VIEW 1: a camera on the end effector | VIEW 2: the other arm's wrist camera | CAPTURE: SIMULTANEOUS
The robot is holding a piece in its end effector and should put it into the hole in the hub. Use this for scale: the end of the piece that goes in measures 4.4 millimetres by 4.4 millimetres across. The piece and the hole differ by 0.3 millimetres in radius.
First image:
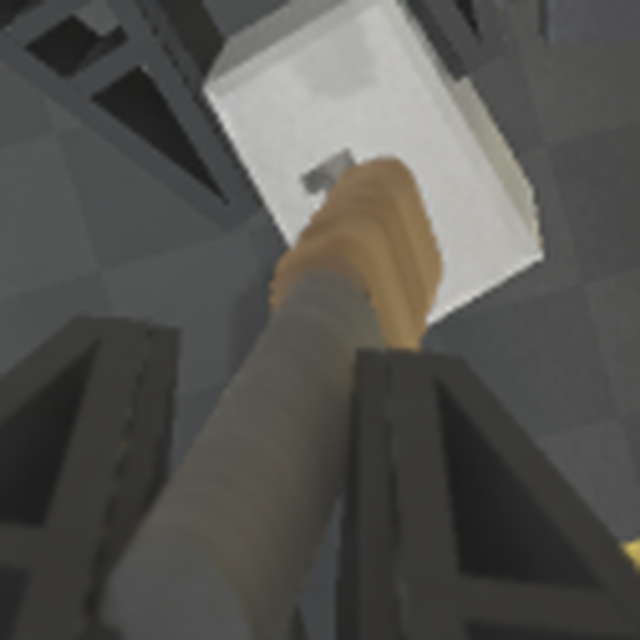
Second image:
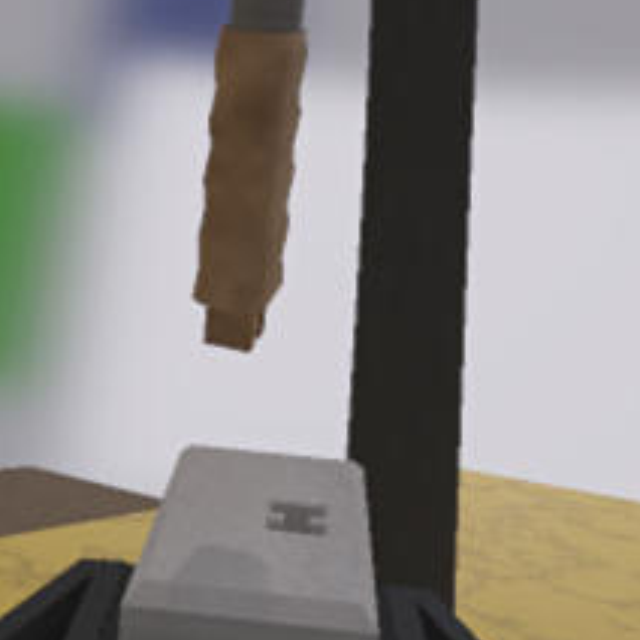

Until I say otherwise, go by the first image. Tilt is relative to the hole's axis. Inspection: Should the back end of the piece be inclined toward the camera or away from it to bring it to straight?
The back end should be inclined 6° away from the camera.
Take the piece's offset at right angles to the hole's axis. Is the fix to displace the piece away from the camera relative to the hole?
Yes
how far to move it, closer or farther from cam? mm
farther, 5 mm
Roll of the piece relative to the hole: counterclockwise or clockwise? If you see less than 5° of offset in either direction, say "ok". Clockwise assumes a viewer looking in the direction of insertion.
clockwise
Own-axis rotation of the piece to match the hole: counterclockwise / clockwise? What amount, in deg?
counterclockwise, 11°
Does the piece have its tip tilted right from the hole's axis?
yes
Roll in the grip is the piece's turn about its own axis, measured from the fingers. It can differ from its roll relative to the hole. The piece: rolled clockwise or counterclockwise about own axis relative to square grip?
counterclockwise
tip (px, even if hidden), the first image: (396, 214)
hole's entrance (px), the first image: (337, 189)
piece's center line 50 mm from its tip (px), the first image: (247, 514)
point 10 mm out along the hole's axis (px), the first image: (329, 236)
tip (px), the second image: (234, 338)
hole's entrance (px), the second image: (296, 517)
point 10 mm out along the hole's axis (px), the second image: (305, 402)
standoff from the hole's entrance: 15 mm
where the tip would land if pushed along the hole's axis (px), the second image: (220, 510)
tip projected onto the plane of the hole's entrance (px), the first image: (401, 146)
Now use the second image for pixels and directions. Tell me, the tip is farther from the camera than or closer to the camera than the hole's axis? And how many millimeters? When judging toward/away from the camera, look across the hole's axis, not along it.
0 mm
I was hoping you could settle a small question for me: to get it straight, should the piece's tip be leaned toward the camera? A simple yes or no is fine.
Yes
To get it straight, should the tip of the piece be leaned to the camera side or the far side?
Lean it 9° to the camera side.
